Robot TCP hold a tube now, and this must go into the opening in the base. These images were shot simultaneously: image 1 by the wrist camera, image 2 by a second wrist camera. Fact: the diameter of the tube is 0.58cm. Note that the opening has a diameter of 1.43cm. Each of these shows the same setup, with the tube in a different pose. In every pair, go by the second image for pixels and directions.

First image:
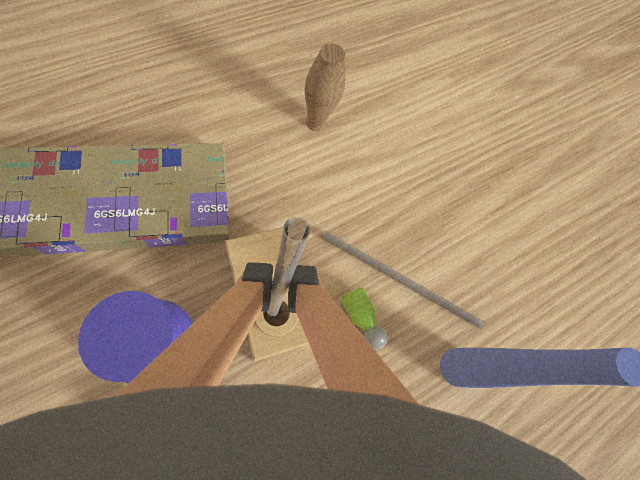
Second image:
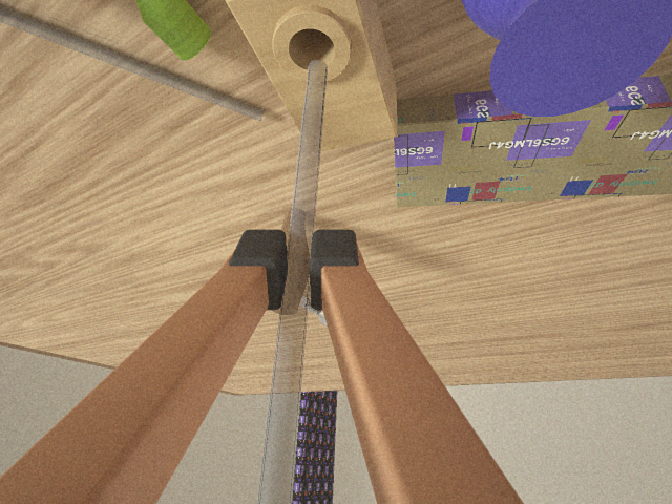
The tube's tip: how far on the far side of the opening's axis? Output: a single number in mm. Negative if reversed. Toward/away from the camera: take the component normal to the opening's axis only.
-0.4
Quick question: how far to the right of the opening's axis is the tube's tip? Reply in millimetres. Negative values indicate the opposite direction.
2.4
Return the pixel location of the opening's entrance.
(311, 50)
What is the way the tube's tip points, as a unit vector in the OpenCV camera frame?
[0.05, -0.88, 0.47]

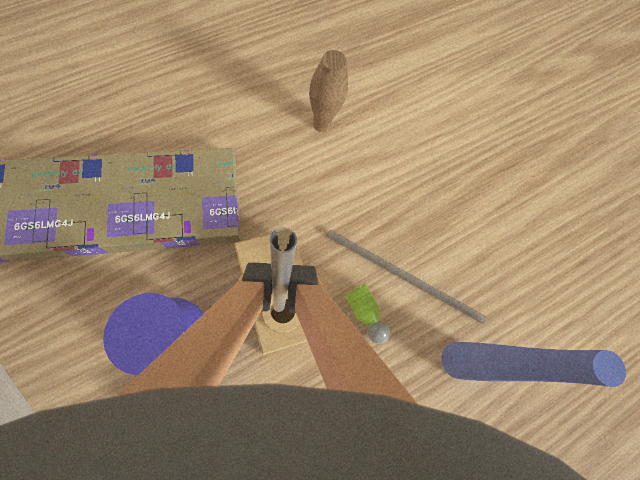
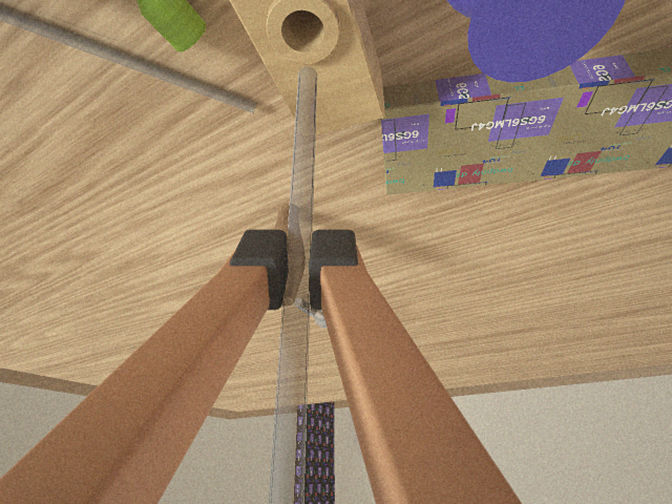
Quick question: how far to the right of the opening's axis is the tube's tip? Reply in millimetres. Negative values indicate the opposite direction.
2.3
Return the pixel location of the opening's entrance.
(303, 32)
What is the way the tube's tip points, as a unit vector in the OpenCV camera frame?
[0.00, -0.86, 0.51]

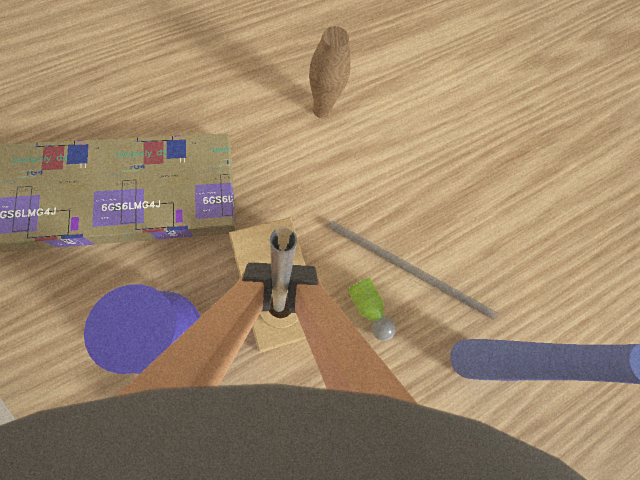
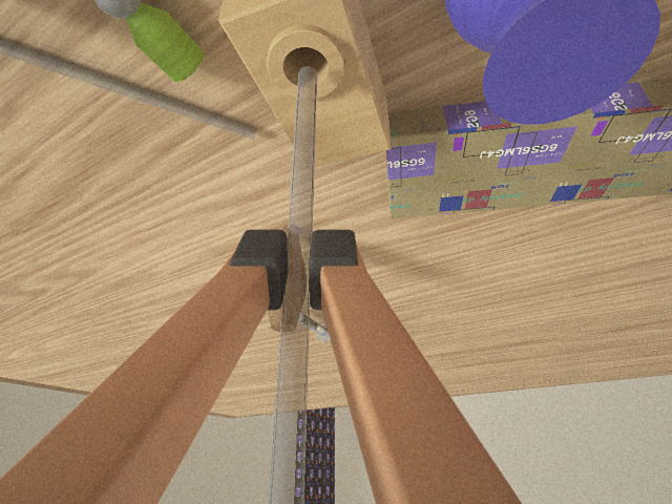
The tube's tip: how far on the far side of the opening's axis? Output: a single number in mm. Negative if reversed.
-1.5
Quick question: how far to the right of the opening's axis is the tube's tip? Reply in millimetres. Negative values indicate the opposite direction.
0.8
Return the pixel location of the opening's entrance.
(305, 68)
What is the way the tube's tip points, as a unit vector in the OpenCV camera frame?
[0.00, -0.86, 0.51]

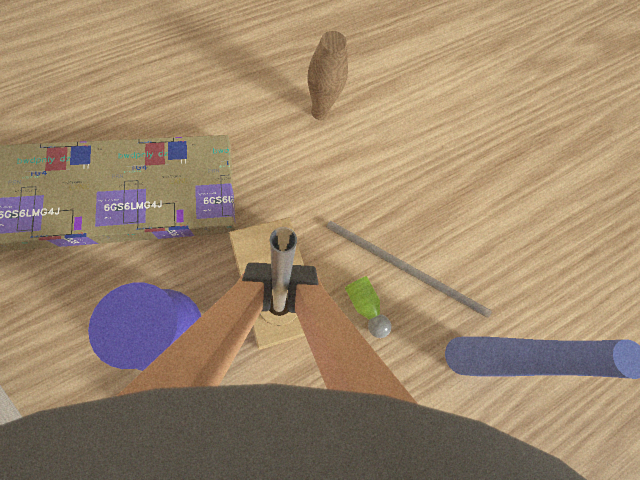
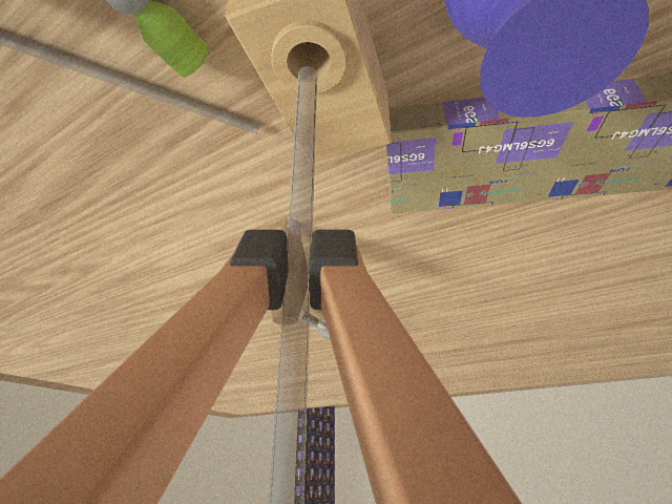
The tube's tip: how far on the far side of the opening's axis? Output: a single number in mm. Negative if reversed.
-3.1
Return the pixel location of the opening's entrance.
(309, 63)
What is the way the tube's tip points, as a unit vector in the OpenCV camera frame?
[0.00, -0.86, 0.51]

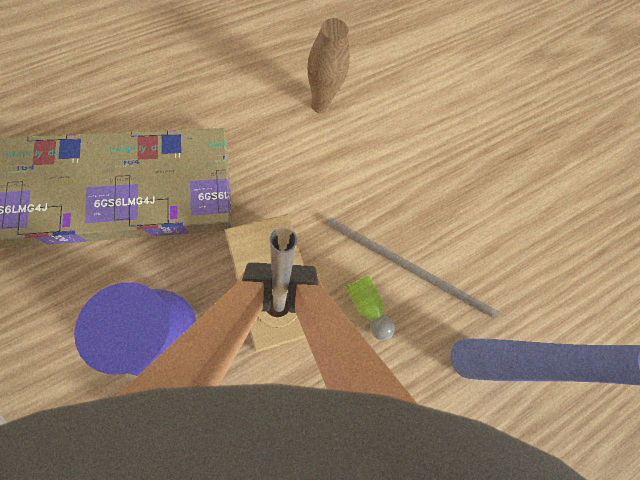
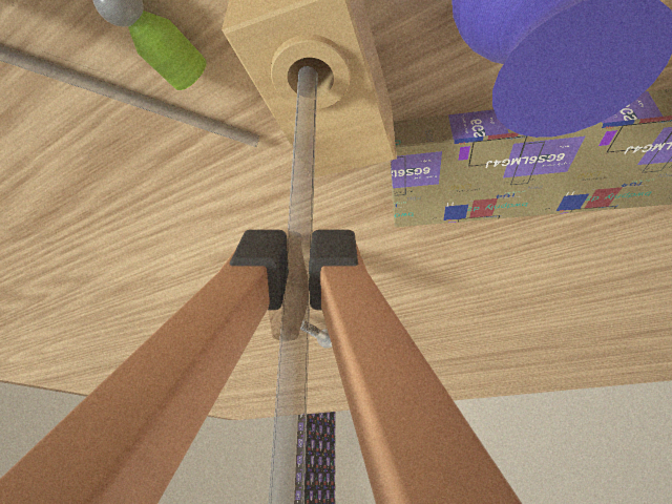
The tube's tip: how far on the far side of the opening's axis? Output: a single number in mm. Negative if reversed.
-1.3
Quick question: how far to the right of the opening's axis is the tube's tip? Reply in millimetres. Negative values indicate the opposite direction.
-0.8
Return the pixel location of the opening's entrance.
(310, 78)
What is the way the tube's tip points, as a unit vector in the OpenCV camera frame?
[0.00, -0.86, 0.51]
